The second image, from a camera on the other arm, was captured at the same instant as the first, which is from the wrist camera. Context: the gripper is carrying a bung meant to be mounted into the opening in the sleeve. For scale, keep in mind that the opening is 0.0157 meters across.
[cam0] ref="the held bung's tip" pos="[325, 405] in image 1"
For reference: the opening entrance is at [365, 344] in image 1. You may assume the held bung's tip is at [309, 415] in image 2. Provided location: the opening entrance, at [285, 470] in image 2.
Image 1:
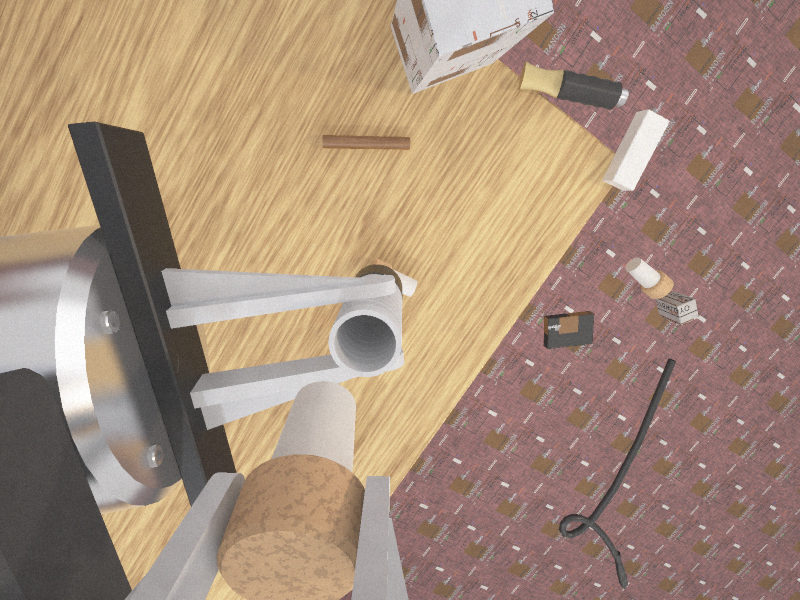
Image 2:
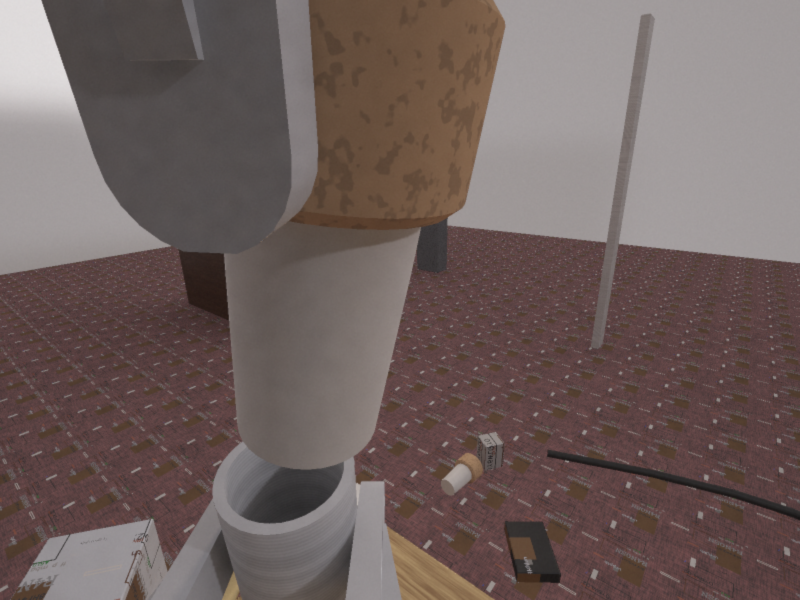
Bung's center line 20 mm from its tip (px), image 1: [308, 482]
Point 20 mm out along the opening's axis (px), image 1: [356, 383]
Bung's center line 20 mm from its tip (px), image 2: [325, 222]
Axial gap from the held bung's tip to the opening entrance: 17 mm
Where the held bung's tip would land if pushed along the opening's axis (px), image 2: [323, 526]
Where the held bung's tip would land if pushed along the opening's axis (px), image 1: [337, 369]

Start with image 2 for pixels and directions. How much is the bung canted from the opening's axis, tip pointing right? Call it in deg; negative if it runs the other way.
-8.6

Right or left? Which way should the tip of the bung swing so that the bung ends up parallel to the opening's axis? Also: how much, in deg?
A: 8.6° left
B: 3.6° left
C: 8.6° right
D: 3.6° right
C

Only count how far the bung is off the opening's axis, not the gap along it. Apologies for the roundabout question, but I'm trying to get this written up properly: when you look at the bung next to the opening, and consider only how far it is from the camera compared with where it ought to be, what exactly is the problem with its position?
It's too close to the camera

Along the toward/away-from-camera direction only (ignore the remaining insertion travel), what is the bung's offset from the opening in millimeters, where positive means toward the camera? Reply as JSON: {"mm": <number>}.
{"mm": 10}

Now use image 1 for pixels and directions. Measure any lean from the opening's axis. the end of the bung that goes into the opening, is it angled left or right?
left
